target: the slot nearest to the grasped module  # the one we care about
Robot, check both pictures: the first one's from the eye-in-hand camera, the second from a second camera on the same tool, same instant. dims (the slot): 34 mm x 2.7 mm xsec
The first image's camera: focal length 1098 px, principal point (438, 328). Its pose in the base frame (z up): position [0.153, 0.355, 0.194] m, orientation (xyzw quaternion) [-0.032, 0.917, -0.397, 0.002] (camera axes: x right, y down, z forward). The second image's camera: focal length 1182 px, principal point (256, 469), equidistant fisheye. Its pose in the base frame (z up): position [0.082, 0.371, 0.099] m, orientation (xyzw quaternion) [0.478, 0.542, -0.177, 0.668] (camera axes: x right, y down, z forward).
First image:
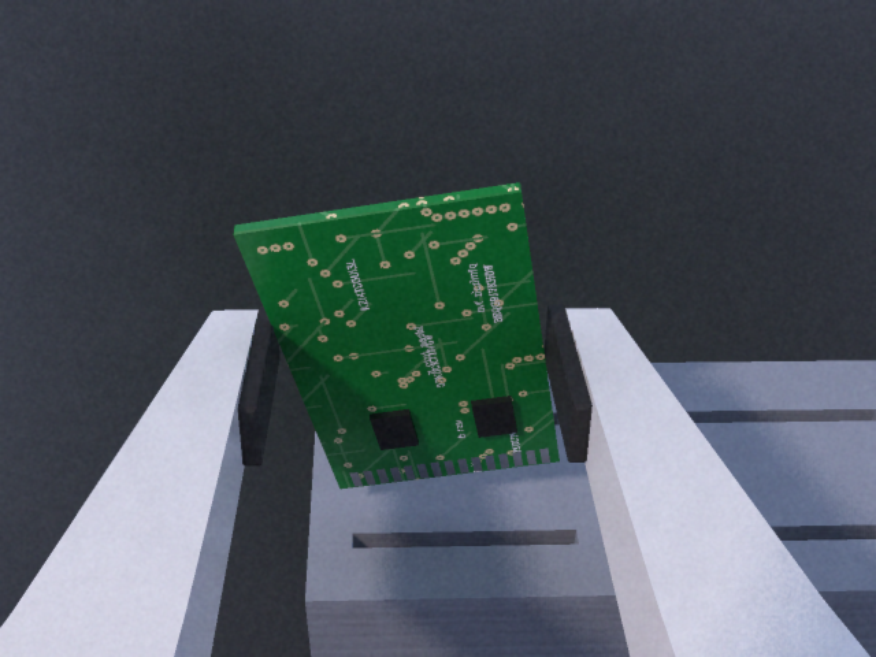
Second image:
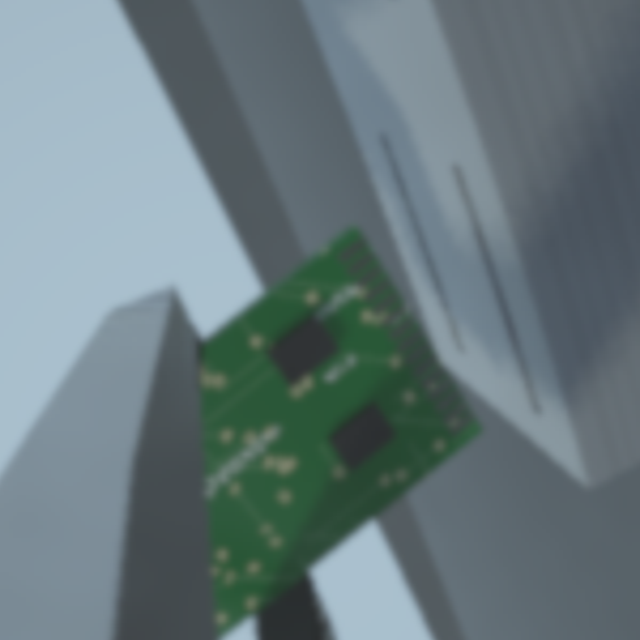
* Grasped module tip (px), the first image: (448, 471)
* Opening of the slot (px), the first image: (465, 538)
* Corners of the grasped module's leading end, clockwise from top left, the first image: (340, 480), (558, 453), (559, 462), (340, 489)
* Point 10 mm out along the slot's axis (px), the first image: (468, 497)
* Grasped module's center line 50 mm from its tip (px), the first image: (381, 229)
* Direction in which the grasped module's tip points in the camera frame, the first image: [0.16, 0.65, 0.74]
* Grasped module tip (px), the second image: (422, 331)
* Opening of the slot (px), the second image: (499, 295)
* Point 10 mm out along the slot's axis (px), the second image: (425, 331)
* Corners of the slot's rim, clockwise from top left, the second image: (450, 163), (459, 167), (542, 417), (532, 409)
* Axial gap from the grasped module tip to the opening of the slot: 9 mm
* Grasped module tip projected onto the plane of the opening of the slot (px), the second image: (486, 300)
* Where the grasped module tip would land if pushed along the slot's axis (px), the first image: (447, 509)
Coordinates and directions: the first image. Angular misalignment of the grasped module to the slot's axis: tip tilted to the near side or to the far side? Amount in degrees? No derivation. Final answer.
Far side, 6 degrees
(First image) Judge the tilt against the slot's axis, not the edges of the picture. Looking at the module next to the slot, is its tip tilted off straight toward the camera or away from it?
Its tip is tilted off away from the camera.
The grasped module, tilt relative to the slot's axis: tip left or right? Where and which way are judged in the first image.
Right
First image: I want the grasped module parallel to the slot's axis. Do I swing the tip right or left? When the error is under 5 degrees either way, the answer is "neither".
Left
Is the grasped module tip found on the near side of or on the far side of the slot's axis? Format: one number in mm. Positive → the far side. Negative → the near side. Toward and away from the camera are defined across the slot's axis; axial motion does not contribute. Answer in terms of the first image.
5
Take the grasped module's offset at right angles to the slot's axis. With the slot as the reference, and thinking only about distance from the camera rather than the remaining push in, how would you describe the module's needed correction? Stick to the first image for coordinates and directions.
Closer to the camera
